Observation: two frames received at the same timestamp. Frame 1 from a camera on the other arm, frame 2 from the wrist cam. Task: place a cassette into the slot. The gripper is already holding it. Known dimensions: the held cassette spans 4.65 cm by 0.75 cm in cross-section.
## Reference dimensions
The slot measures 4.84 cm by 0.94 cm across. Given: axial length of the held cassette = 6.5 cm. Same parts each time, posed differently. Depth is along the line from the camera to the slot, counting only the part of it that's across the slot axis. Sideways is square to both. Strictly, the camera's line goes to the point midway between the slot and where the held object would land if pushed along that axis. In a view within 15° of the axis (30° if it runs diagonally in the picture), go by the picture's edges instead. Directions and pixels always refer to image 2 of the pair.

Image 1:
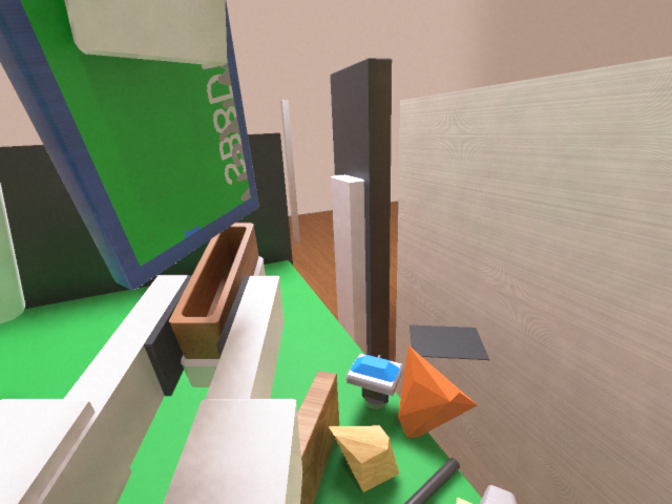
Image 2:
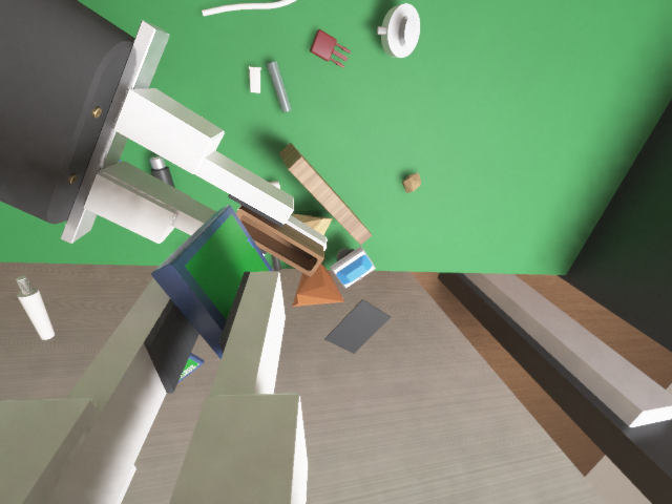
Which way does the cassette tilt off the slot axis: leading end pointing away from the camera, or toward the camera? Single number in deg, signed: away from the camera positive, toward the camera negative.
1

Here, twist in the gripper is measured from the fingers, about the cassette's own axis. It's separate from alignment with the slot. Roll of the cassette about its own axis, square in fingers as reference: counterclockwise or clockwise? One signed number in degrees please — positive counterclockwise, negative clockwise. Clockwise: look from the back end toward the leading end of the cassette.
26

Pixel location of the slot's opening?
[276, 244]

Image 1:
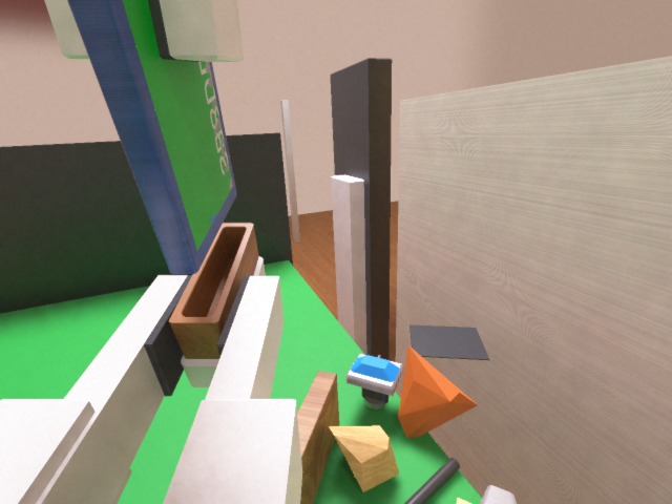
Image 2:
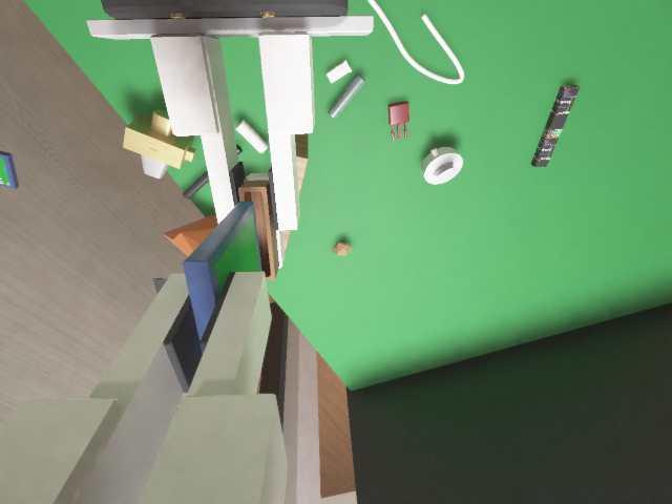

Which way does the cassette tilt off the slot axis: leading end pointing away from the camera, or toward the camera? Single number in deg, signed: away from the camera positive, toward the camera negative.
0

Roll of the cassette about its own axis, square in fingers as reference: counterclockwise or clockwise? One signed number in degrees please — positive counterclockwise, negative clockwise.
0

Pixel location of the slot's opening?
[257, 236]

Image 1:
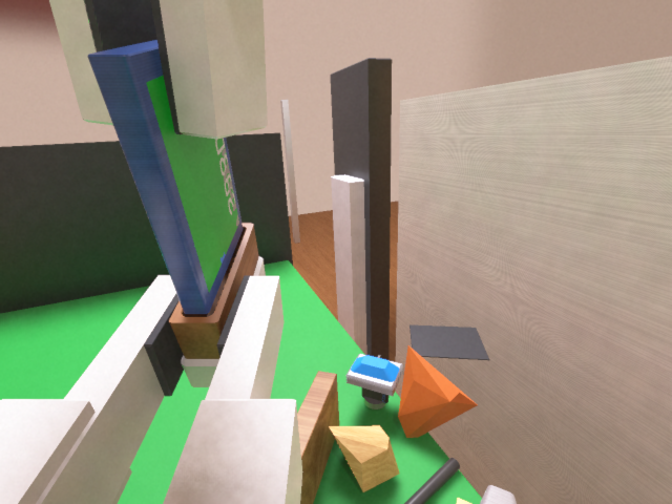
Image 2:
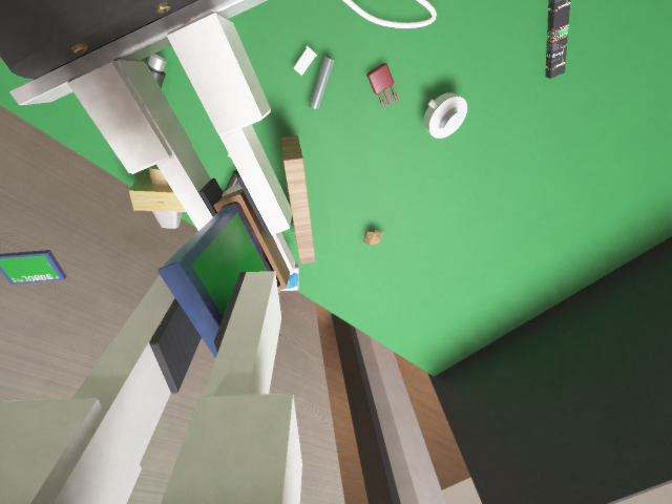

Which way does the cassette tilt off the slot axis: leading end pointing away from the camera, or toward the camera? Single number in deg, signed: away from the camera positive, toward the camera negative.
0

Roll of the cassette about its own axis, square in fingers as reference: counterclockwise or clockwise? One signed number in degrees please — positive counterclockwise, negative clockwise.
20

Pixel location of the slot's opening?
[252, 248]

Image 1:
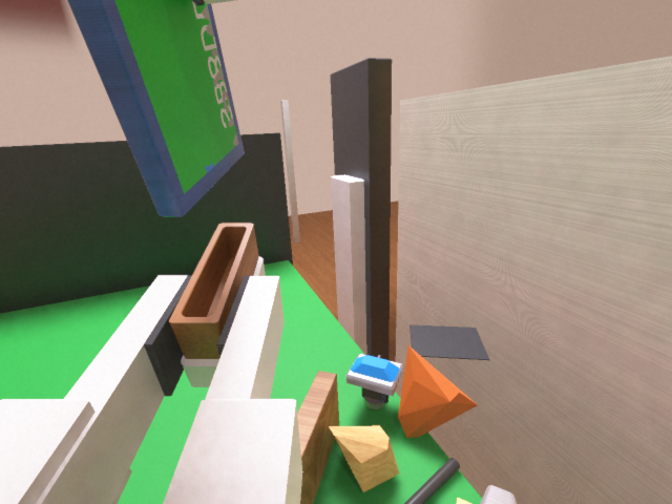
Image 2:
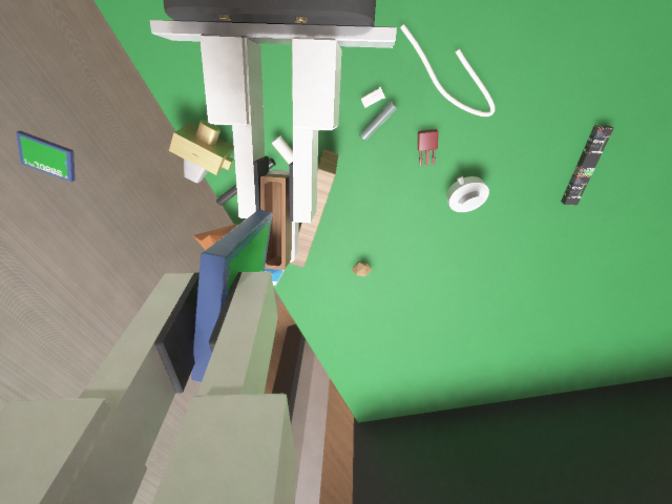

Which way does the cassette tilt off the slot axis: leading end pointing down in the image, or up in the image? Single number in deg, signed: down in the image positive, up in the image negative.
0

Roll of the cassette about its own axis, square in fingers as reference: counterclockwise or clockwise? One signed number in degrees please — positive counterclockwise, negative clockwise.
-12

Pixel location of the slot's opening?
[273, 225]

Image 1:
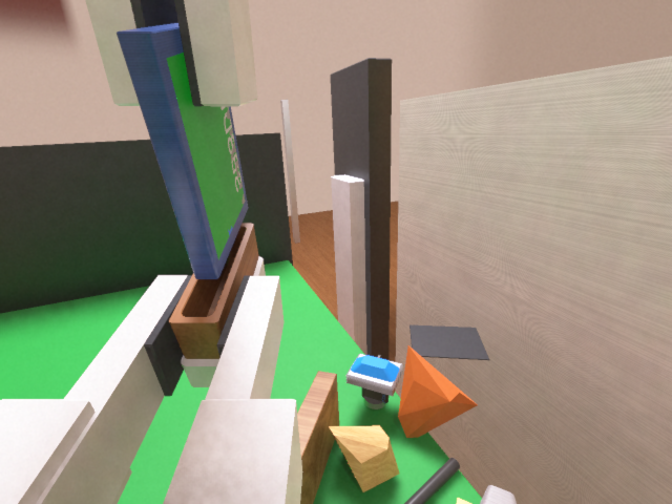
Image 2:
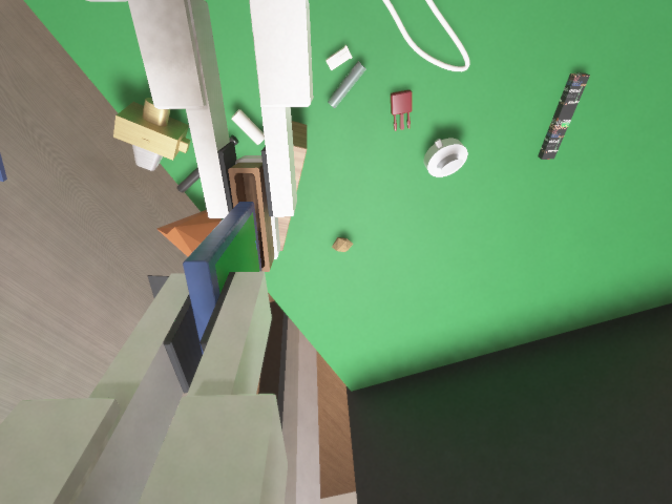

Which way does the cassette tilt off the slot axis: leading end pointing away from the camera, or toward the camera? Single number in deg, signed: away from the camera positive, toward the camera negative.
0

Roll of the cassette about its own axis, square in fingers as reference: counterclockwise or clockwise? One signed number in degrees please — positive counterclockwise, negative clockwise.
0

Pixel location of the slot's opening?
[250, 223]

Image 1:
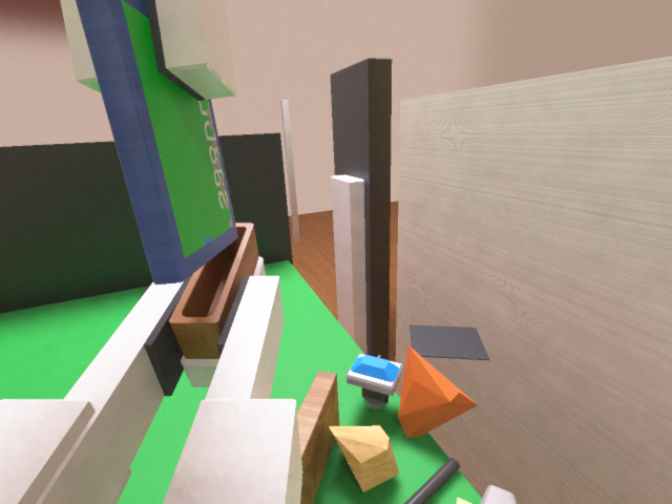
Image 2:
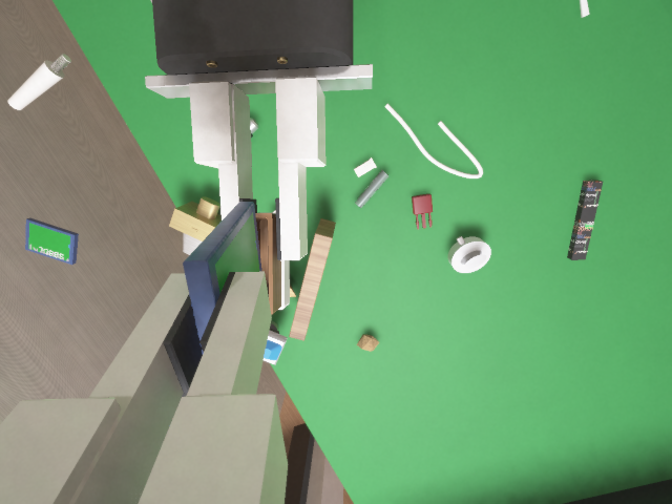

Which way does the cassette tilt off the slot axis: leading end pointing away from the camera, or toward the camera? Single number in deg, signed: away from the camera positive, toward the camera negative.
3

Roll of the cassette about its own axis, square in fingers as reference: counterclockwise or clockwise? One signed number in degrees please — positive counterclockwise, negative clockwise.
0

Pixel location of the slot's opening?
[259, 264]
